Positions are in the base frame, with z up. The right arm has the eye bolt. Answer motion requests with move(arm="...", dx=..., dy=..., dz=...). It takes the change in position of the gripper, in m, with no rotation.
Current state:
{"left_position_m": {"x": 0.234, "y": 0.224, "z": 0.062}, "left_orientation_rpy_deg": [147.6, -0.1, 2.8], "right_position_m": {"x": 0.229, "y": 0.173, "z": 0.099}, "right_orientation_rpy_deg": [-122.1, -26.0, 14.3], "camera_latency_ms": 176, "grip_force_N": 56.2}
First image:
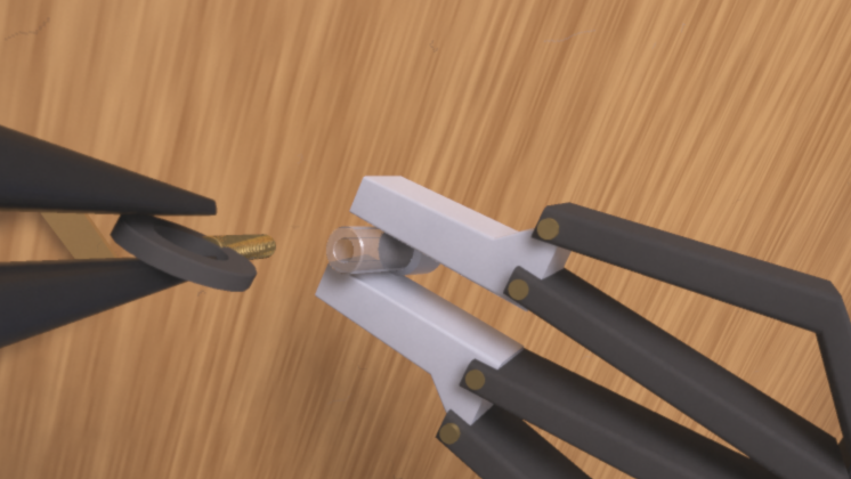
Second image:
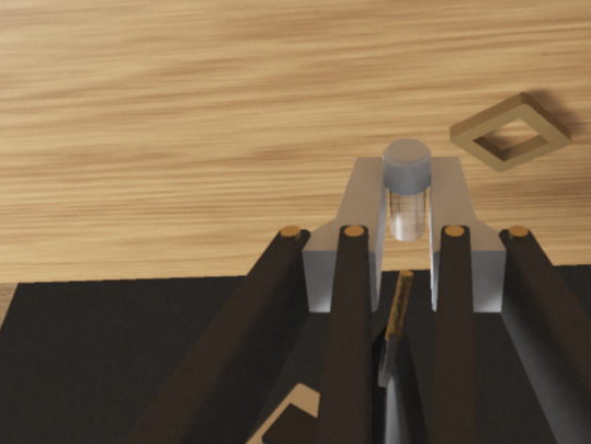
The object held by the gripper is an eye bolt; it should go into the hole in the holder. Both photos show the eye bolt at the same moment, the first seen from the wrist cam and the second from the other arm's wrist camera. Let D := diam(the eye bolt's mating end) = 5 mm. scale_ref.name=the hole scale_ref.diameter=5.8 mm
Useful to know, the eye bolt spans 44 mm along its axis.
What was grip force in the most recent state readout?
56.2 N
